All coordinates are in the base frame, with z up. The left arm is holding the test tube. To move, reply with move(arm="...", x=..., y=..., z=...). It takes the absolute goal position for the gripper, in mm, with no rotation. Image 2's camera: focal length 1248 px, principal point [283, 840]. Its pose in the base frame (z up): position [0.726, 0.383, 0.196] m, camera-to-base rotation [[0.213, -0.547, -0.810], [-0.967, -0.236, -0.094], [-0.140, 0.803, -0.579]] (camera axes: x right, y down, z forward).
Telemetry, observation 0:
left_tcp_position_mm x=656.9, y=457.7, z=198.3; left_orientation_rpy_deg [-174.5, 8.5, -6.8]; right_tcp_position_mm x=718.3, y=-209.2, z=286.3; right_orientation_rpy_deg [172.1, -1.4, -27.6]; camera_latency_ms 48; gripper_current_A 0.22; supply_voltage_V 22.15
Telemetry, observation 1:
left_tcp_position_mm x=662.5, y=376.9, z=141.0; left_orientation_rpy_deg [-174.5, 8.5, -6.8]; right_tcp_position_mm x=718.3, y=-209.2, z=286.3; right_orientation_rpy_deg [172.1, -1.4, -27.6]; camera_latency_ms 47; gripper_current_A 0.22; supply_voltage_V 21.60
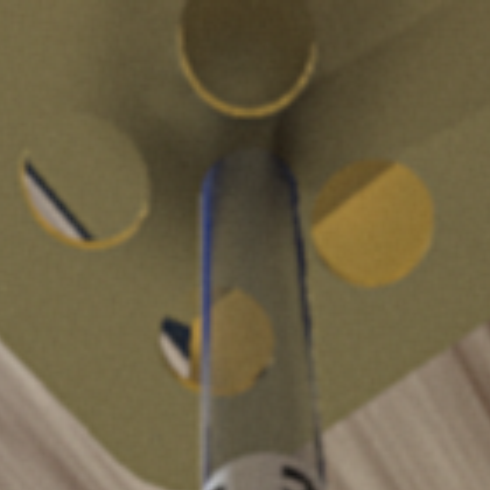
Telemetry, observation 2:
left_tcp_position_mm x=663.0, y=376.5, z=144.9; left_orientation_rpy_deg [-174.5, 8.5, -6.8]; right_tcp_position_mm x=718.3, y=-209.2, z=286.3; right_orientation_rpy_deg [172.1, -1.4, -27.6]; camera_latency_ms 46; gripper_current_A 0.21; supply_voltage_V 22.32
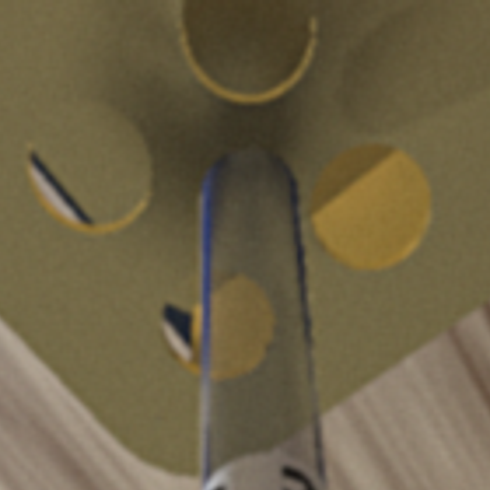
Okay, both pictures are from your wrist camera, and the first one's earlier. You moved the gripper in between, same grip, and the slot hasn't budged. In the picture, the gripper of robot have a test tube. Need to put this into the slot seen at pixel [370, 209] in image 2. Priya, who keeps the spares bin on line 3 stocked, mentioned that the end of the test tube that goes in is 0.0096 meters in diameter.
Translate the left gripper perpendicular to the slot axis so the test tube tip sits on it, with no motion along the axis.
move(arm="left", x=661.4, y=363.4, z=143.6)
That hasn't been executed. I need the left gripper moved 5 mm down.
move(arm="left", x=663.0, y=376.5, z=139.9)
